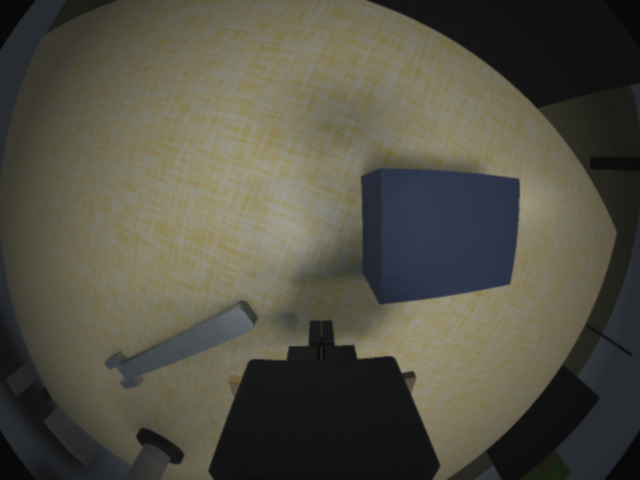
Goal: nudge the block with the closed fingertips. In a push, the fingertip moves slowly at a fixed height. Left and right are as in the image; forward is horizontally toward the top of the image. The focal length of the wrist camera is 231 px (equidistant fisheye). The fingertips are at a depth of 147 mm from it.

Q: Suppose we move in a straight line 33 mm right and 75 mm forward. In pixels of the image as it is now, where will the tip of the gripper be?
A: (377, 225)

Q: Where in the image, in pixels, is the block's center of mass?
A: (441, 229)

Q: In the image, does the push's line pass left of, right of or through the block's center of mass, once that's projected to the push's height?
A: Left of it

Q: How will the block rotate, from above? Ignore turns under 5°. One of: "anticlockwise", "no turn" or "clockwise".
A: clockwise
